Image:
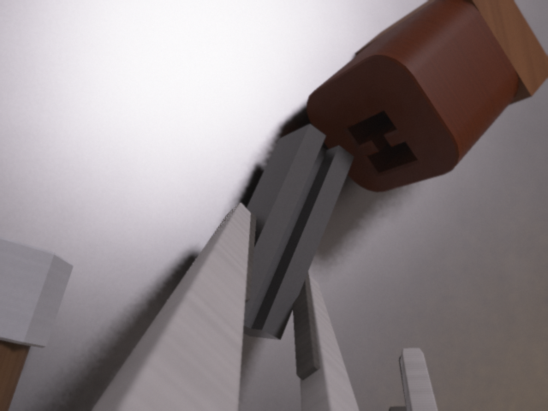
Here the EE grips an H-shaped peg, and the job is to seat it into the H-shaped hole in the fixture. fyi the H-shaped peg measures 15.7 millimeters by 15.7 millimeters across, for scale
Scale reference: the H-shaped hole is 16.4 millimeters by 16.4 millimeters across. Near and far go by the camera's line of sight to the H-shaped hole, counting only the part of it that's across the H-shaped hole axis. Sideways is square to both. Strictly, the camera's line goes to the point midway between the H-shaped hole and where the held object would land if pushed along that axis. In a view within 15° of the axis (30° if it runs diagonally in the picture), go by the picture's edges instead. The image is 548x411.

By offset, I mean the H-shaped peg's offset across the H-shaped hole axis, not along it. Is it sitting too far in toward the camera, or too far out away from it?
Too far out away from it
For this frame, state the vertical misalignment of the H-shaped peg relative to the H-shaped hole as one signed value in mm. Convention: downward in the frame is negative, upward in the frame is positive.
+11.6 mm
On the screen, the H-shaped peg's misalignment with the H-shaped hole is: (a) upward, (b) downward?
(a) upward
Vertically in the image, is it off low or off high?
High
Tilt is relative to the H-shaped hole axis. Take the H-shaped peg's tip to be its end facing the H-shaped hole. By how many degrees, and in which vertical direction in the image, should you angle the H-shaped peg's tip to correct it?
21° down
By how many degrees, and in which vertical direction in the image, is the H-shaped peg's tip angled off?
21° up
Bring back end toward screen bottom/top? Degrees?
Toward screen top, 21°
